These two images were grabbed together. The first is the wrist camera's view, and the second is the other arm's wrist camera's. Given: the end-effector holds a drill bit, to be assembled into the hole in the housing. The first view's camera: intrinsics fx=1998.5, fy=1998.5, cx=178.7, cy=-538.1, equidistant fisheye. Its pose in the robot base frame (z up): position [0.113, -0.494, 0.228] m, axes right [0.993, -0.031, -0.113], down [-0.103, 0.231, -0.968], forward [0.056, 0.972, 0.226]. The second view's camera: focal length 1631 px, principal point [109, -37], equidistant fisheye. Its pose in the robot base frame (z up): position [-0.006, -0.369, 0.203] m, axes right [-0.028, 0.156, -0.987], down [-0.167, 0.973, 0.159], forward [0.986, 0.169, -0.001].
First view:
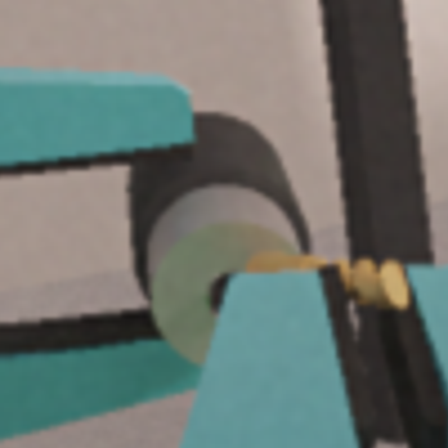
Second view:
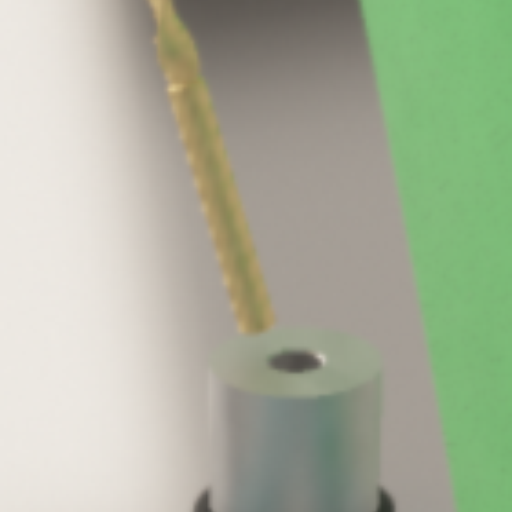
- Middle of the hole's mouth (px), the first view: [232, 296]
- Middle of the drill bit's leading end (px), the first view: [263, 270]
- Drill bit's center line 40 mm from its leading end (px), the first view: [363, 281]
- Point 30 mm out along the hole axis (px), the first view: [260, 411]
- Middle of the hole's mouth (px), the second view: [295, 360]
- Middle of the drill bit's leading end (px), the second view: [258, 329]
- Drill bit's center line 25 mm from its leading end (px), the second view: [175, 49]
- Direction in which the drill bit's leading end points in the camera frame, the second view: [0.29, 0.96, 0.05]
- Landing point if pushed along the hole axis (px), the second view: [259, 348]
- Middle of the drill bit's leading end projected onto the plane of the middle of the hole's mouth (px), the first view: [262, 264]
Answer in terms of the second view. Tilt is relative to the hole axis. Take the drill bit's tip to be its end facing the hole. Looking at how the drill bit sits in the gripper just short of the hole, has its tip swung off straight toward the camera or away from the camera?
Its tip has swung 5° toward the camera.
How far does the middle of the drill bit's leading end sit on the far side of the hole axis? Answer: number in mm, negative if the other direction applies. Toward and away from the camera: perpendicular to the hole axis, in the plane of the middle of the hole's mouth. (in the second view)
2.6
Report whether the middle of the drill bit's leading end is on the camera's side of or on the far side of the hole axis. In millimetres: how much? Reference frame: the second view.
Far side, 2.6 mm
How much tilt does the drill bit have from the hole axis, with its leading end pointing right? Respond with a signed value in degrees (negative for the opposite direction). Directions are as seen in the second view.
15
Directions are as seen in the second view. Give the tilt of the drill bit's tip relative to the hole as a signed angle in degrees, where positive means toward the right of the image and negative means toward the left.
+15°
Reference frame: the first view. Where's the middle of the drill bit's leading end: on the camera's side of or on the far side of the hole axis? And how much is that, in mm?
Camera's side, 2.3 mm
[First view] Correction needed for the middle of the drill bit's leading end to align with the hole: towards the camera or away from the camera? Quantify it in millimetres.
Away, 2.3 mm
